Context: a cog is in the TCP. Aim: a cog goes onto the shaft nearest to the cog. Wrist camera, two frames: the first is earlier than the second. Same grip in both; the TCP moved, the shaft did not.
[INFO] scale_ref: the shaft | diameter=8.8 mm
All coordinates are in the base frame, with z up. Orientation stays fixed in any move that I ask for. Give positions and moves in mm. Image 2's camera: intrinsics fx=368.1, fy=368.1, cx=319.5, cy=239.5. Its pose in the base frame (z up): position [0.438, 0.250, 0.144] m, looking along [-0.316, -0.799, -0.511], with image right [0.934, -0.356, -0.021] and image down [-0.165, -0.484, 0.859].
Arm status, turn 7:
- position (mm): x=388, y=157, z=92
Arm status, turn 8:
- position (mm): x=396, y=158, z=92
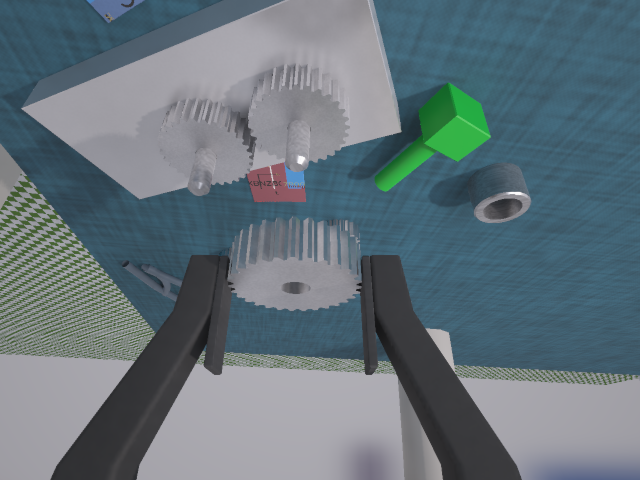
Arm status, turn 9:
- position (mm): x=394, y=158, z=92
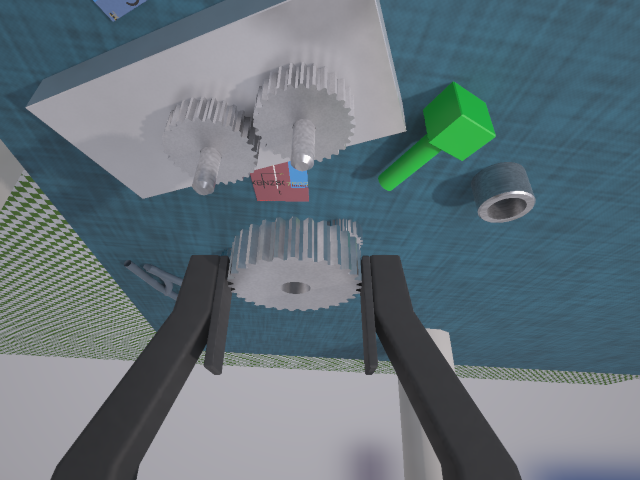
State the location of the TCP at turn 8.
x=396, y=158, z=92
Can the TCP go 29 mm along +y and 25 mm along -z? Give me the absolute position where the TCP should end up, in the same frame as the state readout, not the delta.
x=394, y=187, z=67
